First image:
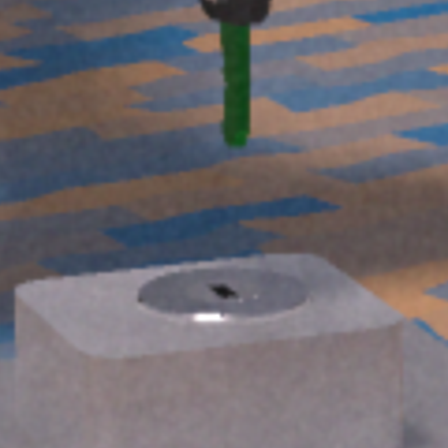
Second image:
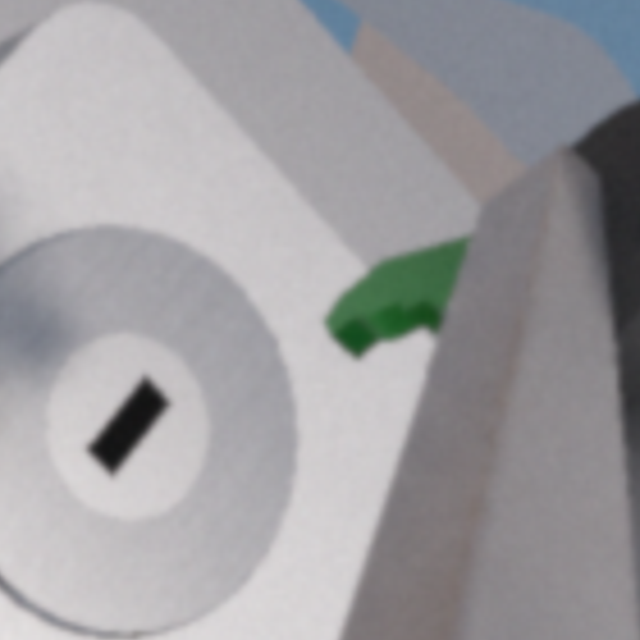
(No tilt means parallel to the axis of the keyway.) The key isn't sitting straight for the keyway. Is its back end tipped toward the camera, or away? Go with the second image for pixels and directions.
Toward

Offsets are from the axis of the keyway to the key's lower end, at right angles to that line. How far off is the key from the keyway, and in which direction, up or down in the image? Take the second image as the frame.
2.8 mm up

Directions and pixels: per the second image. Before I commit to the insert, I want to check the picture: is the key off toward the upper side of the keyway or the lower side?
It's off toward the upper side in the picture.

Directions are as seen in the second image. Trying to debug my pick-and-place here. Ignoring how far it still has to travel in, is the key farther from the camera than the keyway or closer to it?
Farther

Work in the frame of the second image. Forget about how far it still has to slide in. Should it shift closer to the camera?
Yes

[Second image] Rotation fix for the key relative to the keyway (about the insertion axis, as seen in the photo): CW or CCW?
CW

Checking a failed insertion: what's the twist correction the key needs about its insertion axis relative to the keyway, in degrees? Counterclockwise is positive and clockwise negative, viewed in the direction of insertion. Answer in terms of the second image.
-5°
